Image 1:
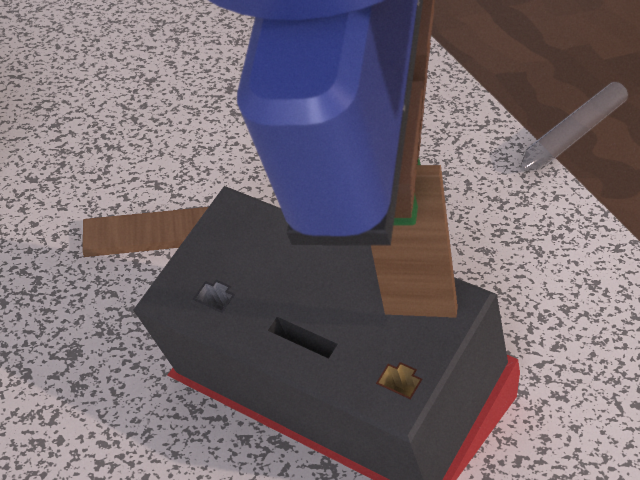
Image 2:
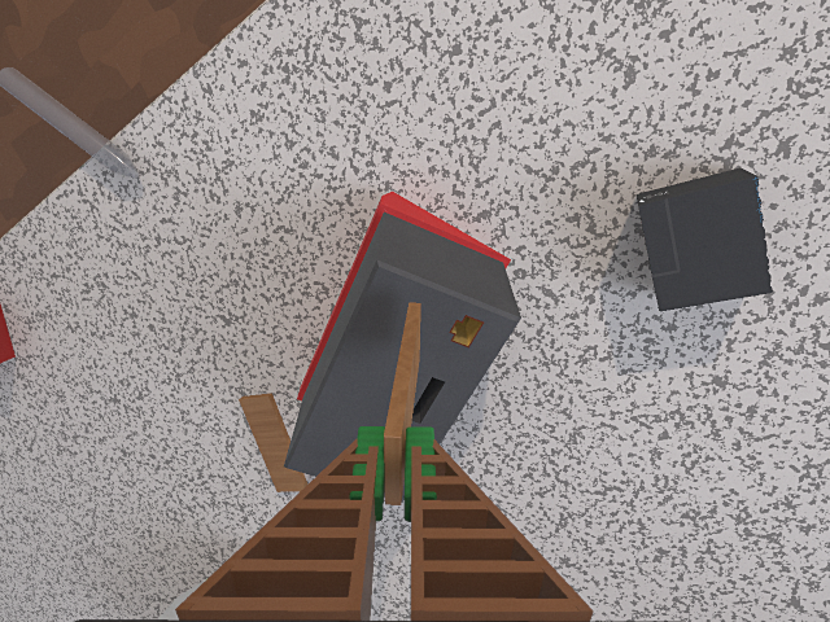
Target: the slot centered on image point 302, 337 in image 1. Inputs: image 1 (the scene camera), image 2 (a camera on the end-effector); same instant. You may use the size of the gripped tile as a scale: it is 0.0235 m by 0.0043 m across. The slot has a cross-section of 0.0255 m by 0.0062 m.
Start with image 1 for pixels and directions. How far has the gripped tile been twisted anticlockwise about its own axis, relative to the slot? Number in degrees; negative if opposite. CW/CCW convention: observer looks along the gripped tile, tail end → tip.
23
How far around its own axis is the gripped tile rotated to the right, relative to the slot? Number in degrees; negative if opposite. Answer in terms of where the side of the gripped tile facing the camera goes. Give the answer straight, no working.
23
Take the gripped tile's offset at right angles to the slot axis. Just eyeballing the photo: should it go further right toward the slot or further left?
It should go further left.
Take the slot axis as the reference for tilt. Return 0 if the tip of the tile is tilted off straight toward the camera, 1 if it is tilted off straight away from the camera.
0
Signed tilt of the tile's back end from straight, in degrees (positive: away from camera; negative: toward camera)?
+3°
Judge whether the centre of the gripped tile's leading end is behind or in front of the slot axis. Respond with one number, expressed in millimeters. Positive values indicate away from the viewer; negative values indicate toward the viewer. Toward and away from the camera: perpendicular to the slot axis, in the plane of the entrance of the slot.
-12.9
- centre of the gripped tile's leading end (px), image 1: (421,310)
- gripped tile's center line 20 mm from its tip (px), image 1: (415,275)
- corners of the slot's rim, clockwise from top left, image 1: (276,316), (338,344), (328,358), (267,330)
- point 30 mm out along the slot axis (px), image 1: (281,292)
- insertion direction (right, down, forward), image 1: [0.21, 0.55, 0.81]
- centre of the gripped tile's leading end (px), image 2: (414,331)
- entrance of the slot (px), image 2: (426,401)
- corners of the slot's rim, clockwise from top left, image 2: (432,377), (445,381), (420,423), (407,419)
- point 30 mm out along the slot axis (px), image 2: (427,452)
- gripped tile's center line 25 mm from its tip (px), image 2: (408,369)
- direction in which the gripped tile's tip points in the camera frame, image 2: [0.07, -0.48, 0.87]
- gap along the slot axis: 10.5 mm
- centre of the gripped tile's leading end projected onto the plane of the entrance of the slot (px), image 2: (414,316)
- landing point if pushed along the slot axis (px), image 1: (425,326)
